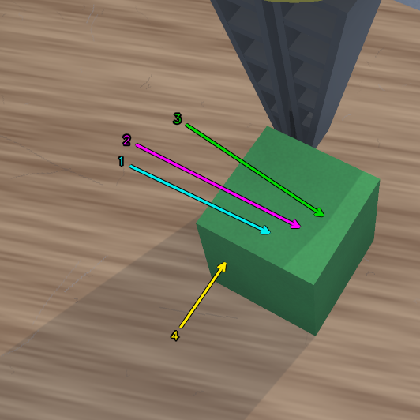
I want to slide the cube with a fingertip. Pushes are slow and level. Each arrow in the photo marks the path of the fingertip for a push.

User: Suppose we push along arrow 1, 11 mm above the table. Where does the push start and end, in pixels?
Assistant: From (130, 166) to (268, 232)

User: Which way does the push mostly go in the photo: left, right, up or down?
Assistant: right

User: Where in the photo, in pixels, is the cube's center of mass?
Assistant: (291, 232)

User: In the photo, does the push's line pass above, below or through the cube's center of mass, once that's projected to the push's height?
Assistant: Through it

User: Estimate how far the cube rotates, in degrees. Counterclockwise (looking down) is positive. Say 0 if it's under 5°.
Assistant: 0
